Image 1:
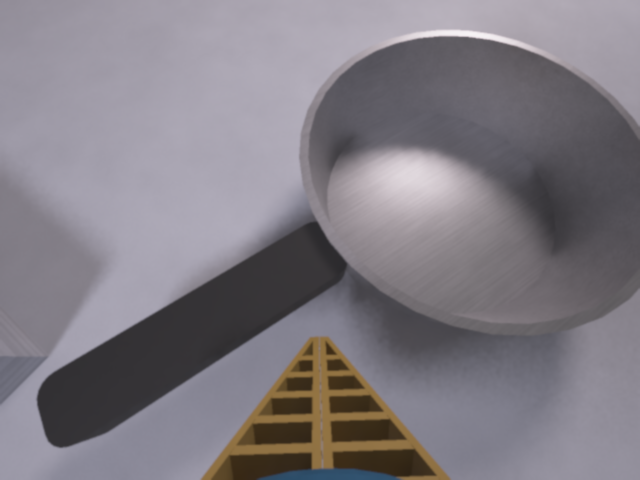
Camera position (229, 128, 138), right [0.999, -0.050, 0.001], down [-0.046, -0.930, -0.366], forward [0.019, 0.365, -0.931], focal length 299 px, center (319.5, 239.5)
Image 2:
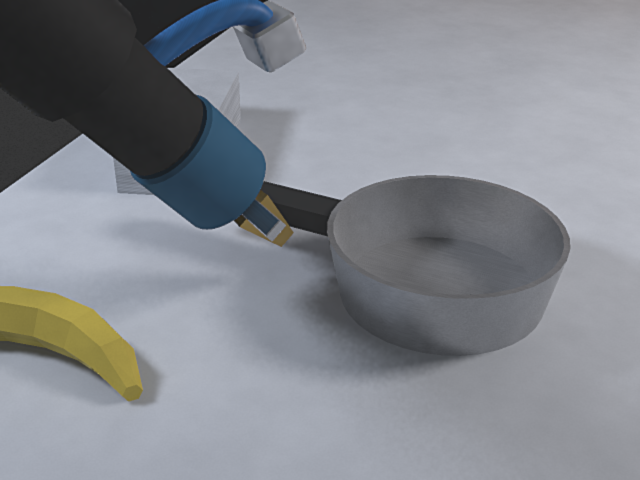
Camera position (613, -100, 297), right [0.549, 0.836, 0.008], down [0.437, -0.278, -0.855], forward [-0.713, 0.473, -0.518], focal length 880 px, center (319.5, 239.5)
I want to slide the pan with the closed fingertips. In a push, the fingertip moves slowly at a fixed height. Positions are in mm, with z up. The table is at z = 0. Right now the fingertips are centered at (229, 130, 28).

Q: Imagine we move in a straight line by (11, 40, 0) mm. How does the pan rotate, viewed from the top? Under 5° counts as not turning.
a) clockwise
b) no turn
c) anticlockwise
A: a

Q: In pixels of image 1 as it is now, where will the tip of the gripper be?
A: (343, 241)

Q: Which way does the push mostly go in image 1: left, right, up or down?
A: up

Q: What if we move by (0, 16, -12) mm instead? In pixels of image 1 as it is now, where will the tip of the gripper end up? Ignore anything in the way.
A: (316, 309)

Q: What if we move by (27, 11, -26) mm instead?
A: (378, 321)

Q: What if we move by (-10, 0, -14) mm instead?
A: (292, 352)

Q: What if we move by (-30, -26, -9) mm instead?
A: (236, 435)

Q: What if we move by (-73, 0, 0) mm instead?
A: (105, 361)
